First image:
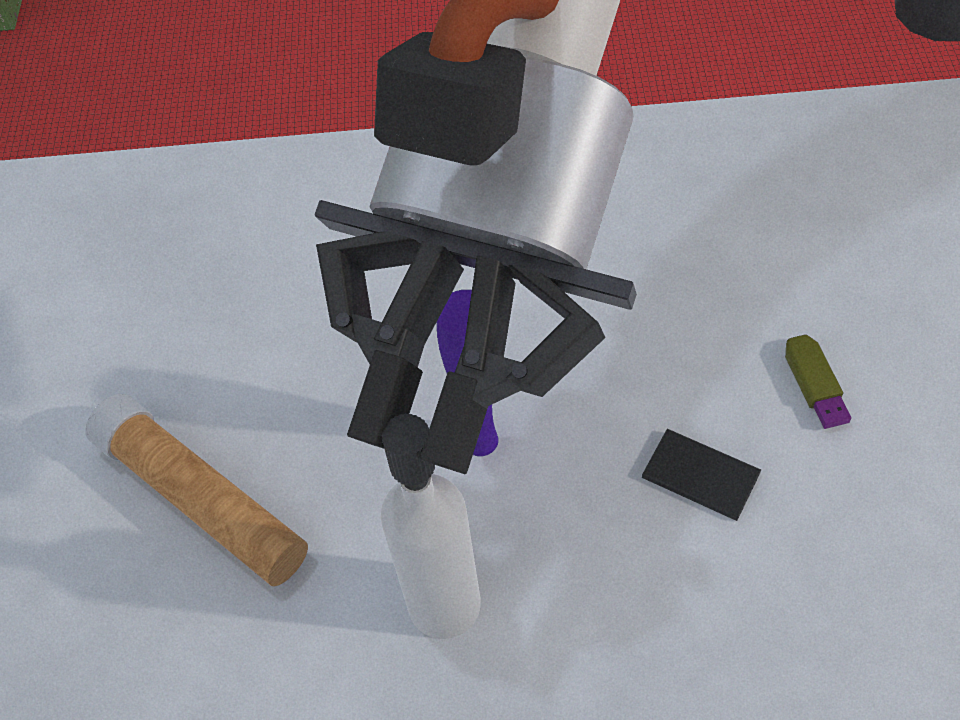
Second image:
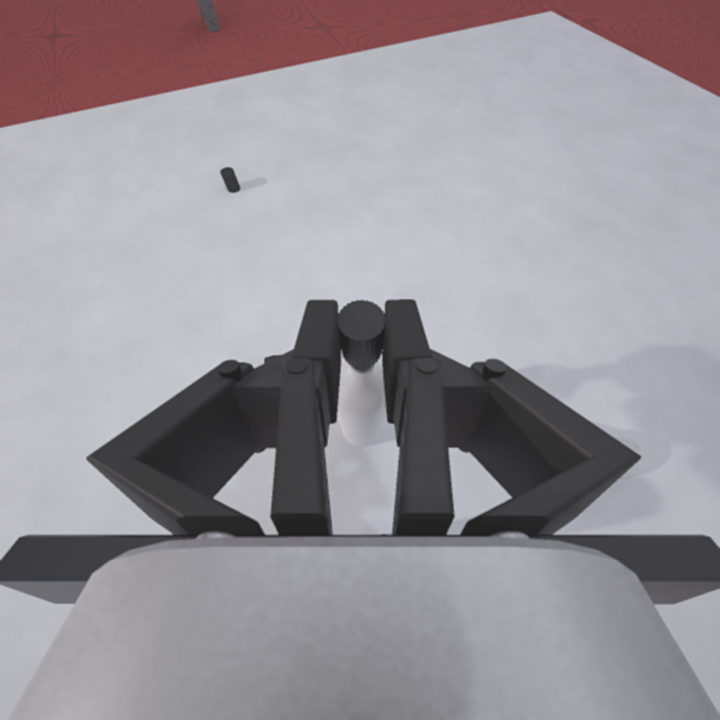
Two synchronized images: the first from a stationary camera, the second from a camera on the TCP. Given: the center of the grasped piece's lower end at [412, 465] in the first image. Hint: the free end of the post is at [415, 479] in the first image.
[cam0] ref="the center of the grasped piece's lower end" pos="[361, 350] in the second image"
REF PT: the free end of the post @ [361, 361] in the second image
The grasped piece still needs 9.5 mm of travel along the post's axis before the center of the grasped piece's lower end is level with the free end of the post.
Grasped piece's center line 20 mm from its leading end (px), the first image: [405, 434]
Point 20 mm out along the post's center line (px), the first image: [408, 449]
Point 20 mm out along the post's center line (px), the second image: [361, 335]
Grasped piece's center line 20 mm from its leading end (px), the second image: [361, 319]
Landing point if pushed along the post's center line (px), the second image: [361, 361]
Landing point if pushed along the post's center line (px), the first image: [415, 479]
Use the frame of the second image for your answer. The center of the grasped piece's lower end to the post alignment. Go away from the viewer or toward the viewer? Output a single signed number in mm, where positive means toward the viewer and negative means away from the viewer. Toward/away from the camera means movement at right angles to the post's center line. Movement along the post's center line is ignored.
0
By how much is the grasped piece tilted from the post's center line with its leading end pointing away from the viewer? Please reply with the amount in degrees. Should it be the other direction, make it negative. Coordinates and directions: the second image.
0.0
